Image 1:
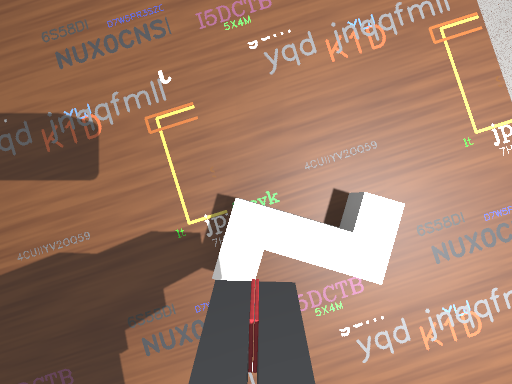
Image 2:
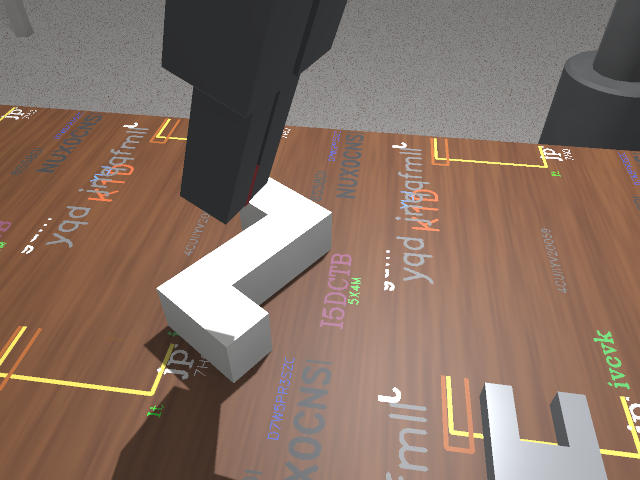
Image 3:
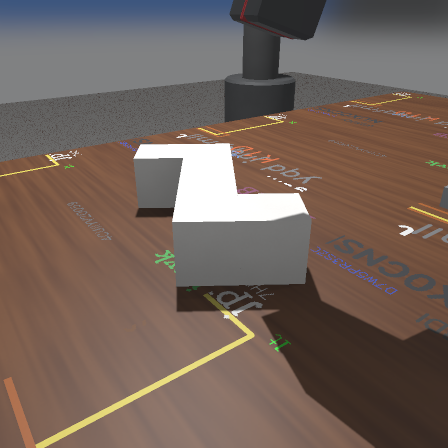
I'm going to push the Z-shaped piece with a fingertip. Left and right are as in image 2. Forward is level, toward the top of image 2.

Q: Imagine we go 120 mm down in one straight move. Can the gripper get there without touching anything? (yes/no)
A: no
